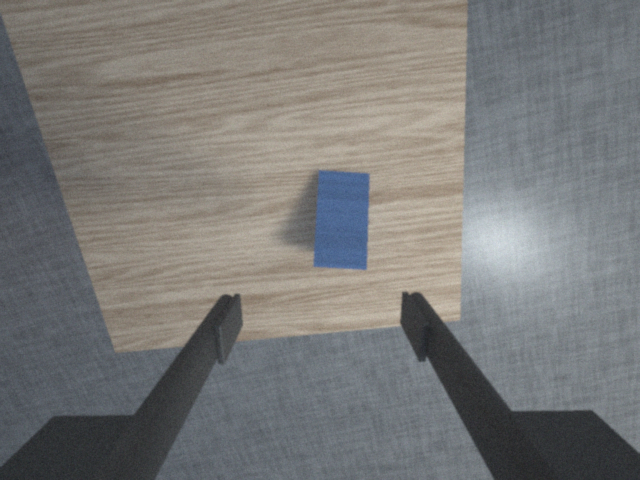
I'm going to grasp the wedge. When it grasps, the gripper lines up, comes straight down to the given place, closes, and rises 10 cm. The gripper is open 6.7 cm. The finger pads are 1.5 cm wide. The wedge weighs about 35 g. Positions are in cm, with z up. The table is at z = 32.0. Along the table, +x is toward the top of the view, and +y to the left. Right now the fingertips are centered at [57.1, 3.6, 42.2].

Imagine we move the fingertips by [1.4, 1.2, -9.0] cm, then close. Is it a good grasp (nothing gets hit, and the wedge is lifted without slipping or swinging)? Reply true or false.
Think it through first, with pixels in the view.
Open fingertips: [255, 228] and [350, 227]
Their height above the table: 1.2 cm
Way in: a finger hits the wedge at [353, 241].
Answer: false
